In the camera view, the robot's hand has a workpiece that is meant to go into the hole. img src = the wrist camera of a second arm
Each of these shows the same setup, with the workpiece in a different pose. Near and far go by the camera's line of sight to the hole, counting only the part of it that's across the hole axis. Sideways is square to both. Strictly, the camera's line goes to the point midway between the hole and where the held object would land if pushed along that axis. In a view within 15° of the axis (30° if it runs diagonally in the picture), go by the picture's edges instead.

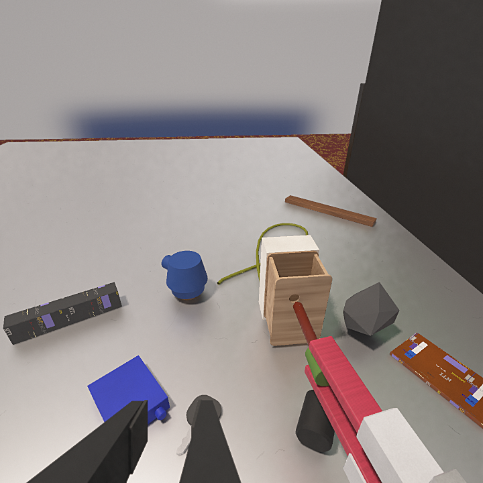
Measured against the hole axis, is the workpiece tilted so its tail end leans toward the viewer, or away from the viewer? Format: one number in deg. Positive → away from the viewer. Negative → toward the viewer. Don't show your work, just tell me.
-4

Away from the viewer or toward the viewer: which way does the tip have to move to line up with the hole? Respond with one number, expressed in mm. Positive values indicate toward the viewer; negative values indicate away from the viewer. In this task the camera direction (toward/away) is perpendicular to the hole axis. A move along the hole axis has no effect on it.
+4.3
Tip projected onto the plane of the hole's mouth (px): (295, 301)
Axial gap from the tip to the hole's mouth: 1.2 mm

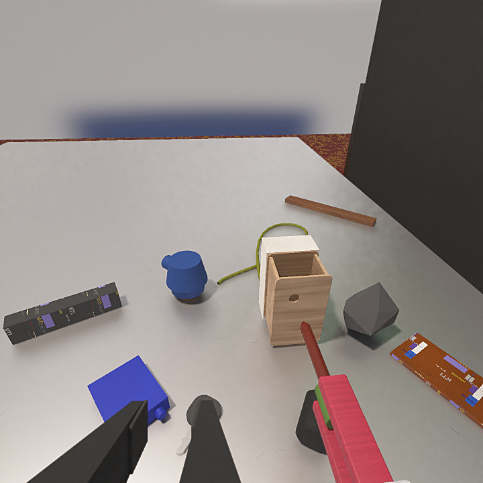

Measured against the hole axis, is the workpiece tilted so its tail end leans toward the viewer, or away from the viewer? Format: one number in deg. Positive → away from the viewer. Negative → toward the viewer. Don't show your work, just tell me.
0

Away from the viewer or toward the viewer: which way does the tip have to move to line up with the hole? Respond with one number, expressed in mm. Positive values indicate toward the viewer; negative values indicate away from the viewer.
0.0
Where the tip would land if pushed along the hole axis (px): (294, 298)
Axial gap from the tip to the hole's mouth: 29.6 mm

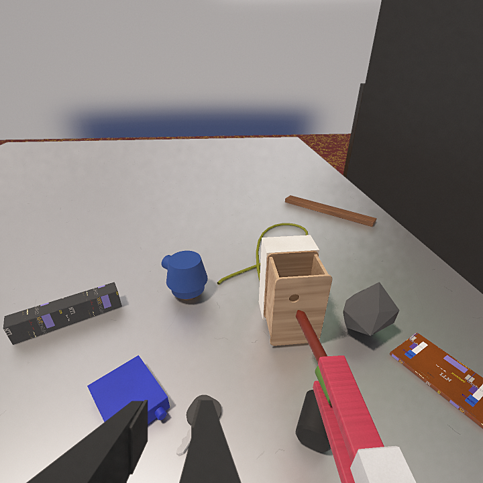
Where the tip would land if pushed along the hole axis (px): (293, 298)
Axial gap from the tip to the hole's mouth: 16.0 mm

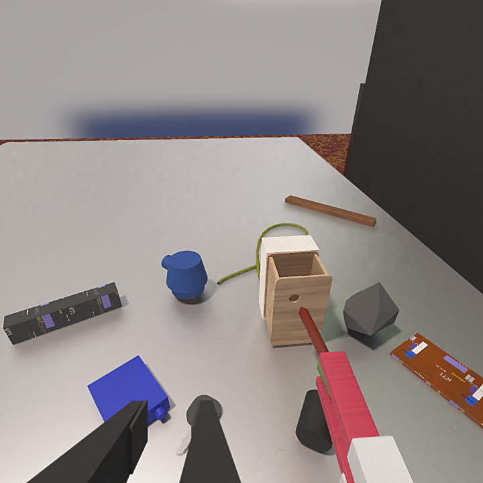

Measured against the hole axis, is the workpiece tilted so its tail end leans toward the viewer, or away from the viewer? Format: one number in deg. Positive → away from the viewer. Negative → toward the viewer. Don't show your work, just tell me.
+2

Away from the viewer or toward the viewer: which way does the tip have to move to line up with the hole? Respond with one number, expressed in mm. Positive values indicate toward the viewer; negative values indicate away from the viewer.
+3.5
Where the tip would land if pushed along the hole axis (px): (298, 299)
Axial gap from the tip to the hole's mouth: 10.2 mm

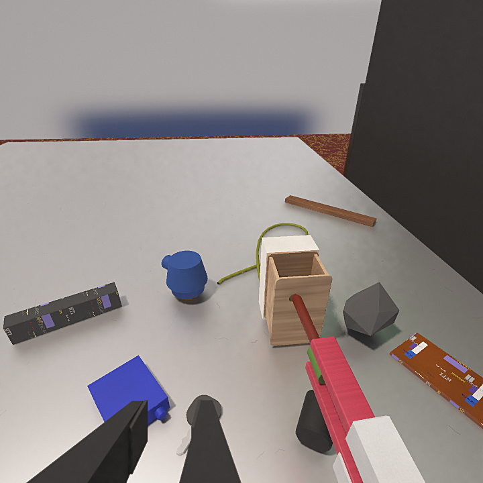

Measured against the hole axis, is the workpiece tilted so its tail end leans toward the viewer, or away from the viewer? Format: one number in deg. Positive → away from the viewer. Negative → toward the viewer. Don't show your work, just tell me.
+4

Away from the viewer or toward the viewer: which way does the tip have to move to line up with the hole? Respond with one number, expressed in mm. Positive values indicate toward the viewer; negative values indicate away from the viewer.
-4.4
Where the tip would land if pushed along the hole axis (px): (294, 294)
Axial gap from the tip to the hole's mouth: 0.2 mm

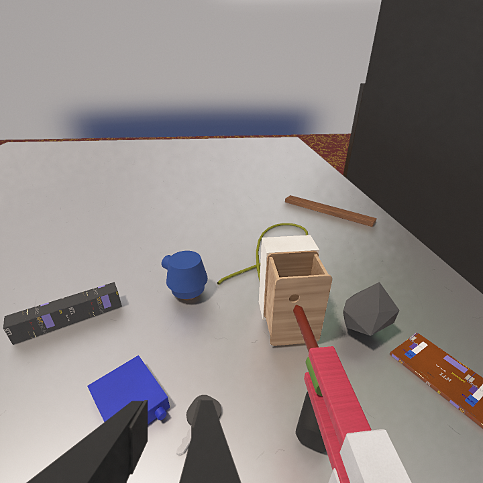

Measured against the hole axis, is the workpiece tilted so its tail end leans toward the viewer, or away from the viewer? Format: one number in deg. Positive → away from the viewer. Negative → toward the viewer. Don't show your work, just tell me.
-2

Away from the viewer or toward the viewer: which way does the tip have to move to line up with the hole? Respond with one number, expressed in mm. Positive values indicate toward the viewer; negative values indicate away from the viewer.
+1.3
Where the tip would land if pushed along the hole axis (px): (294, 299)
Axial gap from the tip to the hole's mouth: 8.3 mm

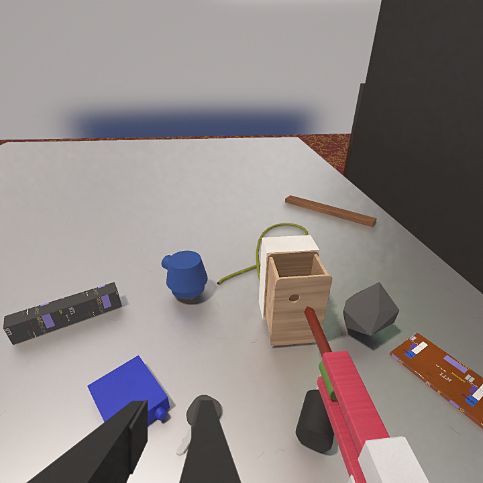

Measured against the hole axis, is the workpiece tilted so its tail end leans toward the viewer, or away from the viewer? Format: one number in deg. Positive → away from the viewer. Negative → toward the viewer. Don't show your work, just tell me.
0

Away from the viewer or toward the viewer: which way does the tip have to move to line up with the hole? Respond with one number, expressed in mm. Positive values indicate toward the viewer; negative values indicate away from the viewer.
+4.0
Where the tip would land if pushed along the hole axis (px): (303, 298)
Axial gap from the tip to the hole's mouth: 11.8 mm

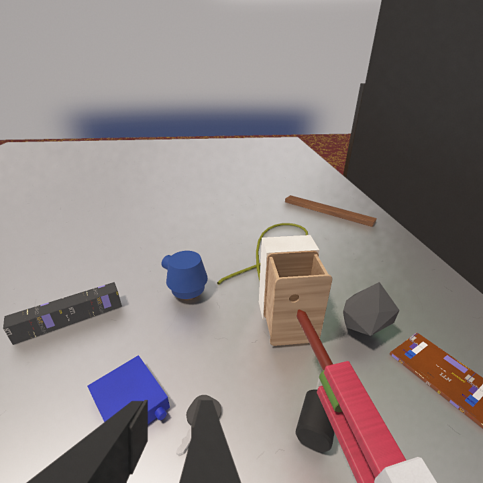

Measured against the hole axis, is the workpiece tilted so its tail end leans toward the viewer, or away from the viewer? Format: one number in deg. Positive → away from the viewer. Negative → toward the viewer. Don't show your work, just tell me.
+8

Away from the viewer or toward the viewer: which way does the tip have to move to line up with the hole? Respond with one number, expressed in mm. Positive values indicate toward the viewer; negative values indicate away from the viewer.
-3.9
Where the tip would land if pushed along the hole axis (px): (293, 295)
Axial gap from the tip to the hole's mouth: 19.0 mm
